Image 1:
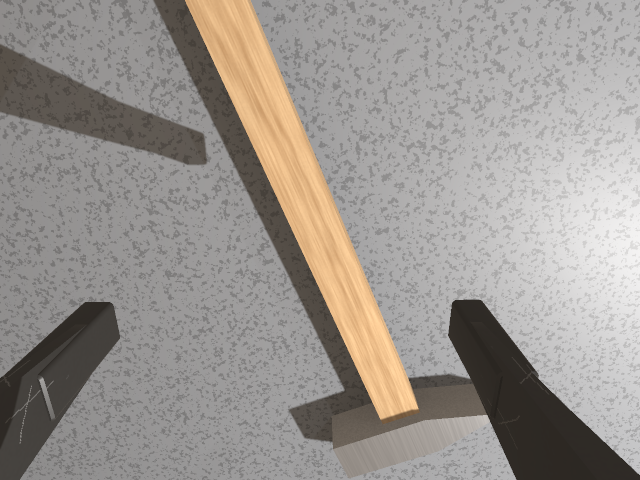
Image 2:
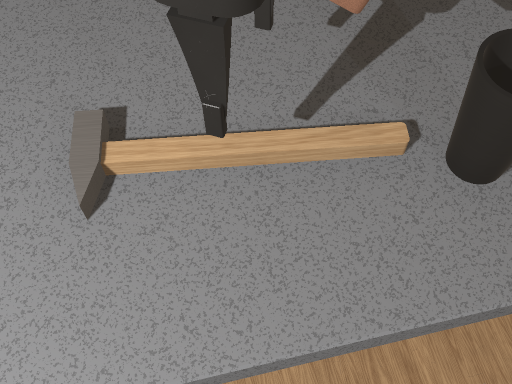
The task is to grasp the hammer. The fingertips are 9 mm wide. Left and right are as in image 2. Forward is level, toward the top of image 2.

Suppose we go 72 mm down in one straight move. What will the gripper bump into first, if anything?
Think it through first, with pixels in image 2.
Path of the gripper's tip: (241, 75) to (244, 139)
Height above the table: 80 mm to 8 mm
Nothing is in the way.
Answer: Nothing
